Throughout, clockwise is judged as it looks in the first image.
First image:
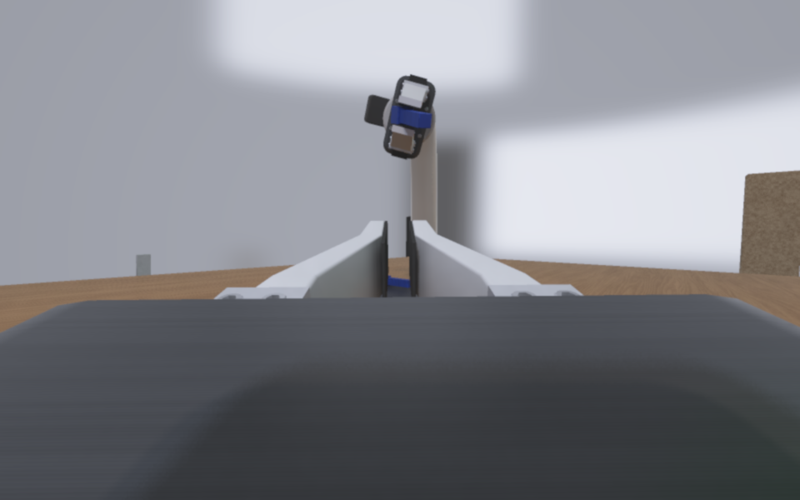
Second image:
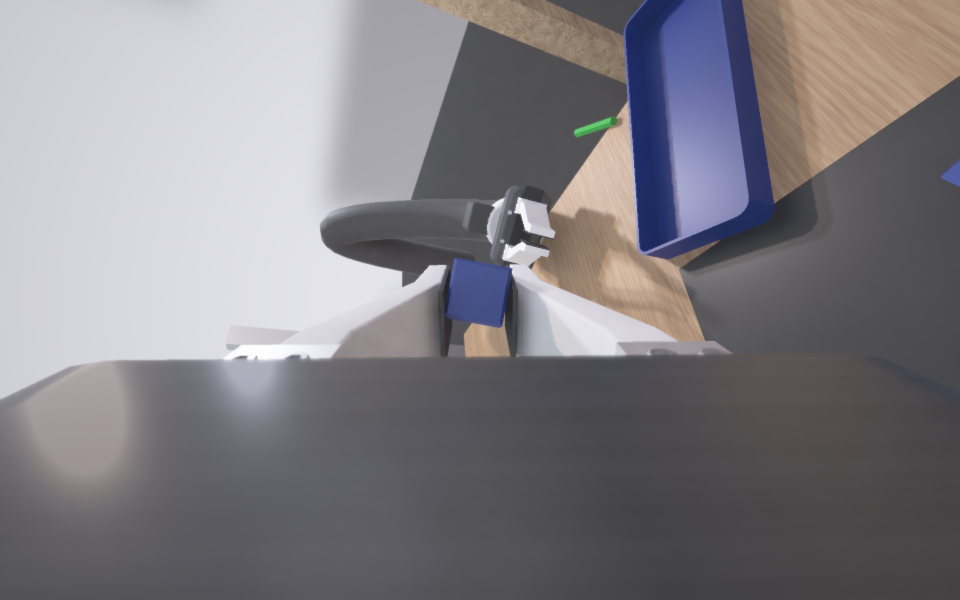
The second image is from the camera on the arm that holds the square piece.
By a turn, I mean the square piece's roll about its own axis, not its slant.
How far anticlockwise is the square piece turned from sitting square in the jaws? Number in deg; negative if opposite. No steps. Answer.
11
